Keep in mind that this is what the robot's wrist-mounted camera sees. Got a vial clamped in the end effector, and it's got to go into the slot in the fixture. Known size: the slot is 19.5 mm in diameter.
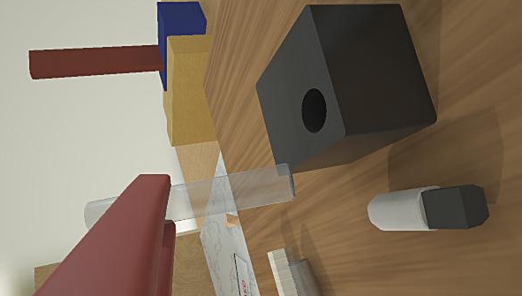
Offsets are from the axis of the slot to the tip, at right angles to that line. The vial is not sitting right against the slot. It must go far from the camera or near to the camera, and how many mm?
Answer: Near to the camera, by 8.7 mm.
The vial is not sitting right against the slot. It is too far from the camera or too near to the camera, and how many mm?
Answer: Too far from the camera, by 8.7 mm.
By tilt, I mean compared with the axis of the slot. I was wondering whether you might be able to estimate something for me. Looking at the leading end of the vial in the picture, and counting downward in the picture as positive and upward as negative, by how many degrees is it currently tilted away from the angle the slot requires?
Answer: -3°
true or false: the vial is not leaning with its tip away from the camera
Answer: true
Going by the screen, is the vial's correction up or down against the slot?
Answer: The correction is up on the screen.
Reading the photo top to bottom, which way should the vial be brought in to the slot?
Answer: Toward the top
